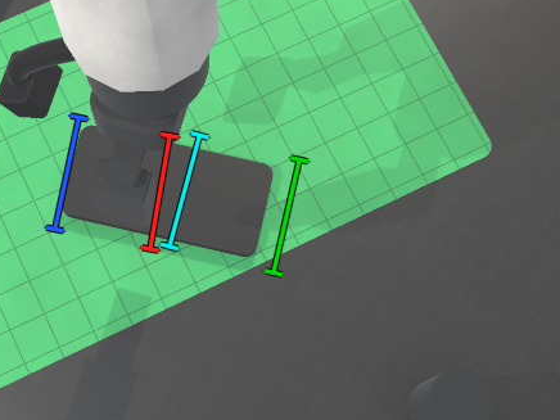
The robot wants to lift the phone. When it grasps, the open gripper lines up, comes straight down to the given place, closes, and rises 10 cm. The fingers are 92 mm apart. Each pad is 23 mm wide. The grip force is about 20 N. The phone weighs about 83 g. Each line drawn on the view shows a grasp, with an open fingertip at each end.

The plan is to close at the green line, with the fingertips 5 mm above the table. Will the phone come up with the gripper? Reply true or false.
false
